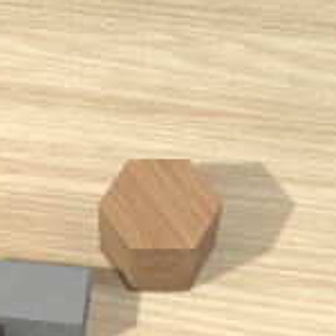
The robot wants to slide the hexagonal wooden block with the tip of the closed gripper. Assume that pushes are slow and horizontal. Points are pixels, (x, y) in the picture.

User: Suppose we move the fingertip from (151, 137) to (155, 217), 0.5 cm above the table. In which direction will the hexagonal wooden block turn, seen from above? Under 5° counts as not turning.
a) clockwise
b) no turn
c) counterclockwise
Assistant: b
